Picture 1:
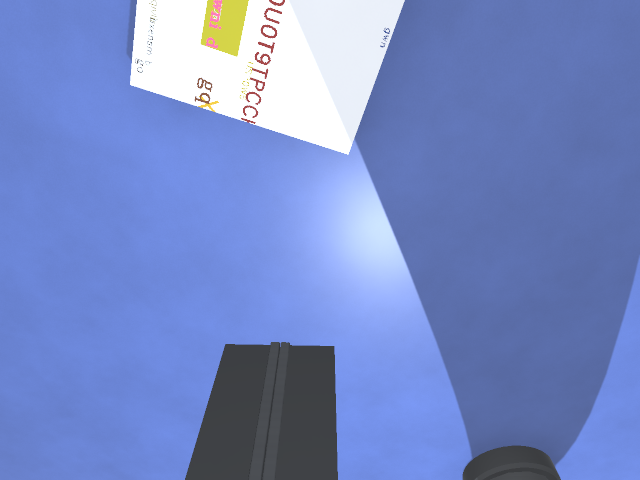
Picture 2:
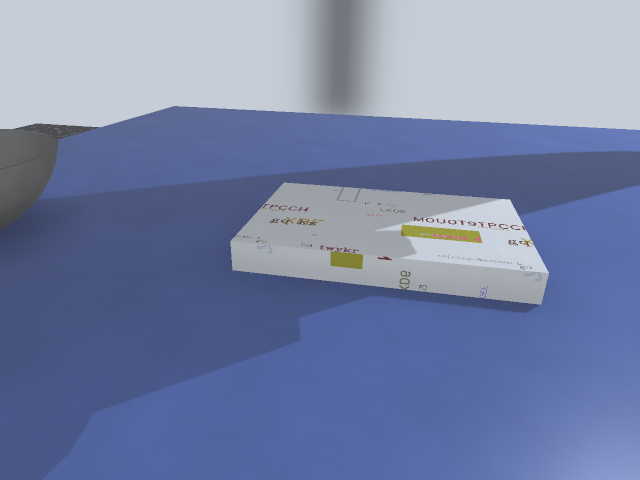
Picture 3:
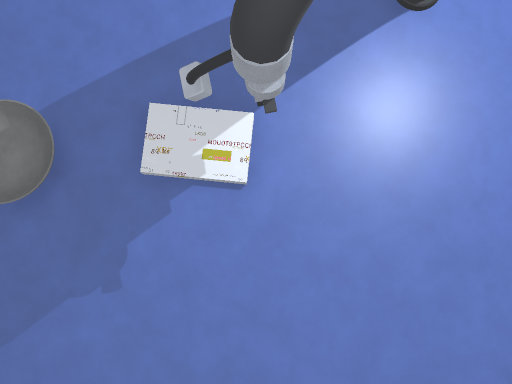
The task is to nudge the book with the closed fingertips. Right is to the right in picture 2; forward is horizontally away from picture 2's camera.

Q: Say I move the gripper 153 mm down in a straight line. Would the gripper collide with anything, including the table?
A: No
